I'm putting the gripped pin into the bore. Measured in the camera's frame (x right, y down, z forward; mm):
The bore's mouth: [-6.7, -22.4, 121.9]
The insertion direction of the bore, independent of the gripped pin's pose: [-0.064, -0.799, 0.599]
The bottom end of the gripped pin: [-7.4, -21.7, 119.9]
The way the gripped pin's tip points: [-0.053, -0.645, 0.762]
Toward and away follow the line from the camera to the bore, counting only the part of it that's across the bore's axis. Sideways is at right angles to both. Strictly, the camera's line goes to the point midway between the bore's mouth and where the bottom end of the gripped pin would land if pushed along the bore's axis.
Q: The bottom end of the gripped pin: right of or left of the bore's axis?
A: left
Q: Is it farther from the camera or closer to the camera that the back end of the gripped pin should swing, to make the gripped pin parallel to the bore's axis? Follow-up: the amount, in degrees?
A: farther, 13 degrees
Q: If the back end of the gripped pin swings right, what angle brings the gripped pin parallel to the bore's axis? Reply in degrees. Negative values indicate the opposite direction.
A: 1
